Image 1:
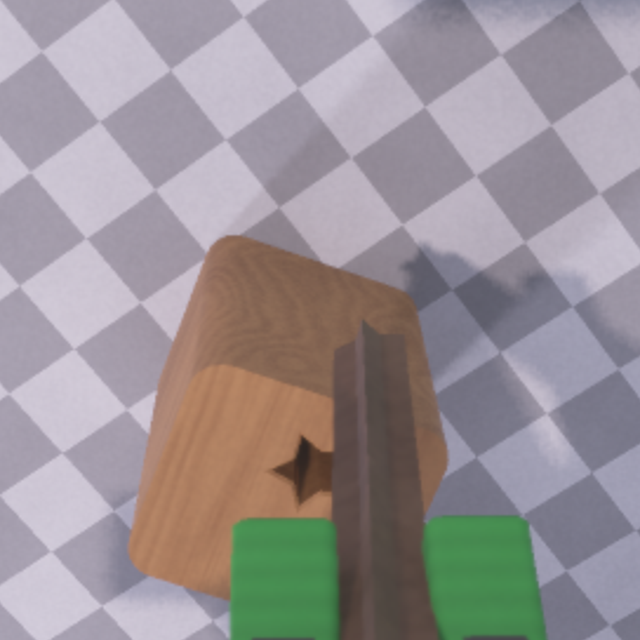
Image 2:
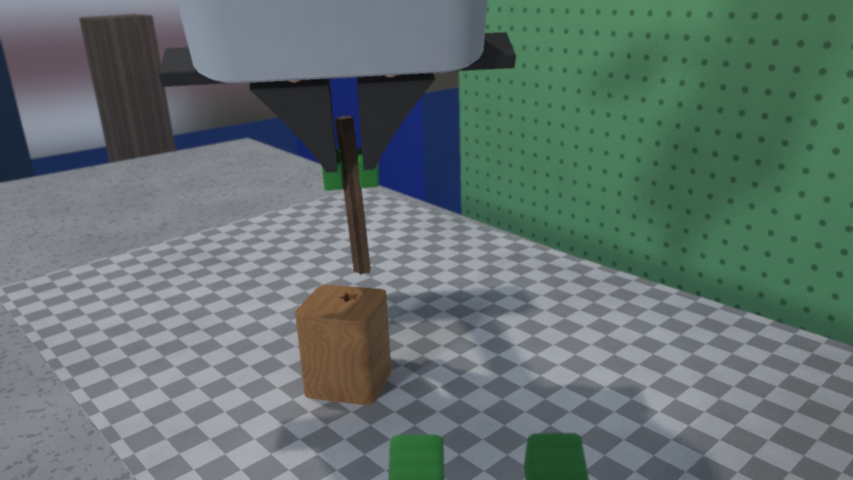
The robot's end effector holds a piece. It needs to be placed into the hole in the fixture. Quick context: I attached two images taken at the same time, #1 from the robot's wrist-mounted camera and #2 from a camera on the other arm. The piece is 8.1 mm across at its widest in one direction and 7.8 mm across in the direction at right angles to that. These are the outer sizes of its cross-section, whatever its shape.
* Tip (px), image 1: (371, 352)
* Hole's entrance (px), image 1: (313, 473)
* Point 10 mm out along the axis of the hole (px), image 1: (315, 522)
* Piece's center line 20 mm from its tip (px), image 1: (376, 440)
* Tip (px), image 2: (363, 271)
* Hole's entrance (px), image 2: (349, 296)
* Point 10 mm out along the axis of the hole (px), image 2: (347, 275)
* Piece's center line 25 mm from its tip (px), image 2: (356, 219)
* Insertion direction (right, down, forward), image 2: [0.04, 0.93, 0.36]
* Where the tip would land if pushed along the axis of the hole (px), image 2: (363, 278)
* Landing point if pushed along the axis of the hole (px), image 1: (369, 338)
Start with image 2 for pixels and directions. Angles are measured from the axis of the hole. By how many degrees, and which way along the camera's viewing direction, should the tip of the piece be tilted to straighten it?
2° away from the camera
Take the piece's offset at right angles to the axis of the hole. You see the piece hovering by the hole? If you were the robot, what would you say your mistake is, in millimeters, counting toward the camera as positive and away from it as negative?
-18 mm
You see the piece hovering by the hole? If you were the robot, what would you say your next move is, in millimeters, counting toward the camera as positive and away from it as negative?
+18 mm
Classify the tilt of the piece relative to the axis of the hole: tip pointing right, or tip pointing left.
Right
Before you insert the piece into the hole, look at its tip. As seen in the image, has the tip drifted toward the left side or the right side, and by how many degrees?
The right side, 2 degrees
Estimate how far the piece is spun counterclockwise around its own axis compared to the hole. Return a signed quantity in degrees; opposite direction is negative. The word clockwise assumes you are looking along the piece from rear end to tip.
-1
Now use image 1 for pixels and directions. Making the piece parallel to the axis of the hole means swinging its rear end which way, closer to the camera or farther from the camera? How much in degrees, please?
2 deg farther
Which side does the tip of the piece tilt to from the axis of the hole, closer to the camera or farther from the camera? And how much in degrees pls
2 deg farther
